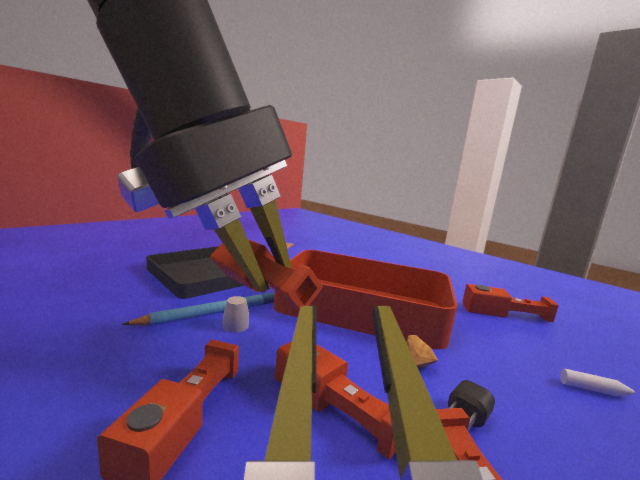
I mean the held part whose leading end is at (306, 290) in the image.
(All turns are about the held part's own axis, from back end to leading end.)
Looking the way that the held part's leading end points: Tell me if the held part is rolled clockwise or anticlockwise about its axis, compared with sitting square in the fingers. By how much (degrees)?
20° clockwise

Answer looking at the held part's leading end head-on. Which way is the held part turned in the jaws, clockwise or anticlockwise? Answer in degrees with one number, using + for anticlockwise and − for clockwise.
20

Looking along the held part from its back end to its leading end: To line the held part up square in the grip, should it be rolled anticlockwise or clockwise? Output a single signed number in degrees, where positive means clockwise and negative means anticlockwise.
-20

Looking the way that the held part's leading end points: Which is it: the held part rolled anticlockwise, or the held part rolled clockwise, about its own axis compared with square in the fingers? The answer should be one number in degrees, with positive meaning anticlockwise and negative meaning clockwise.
-20
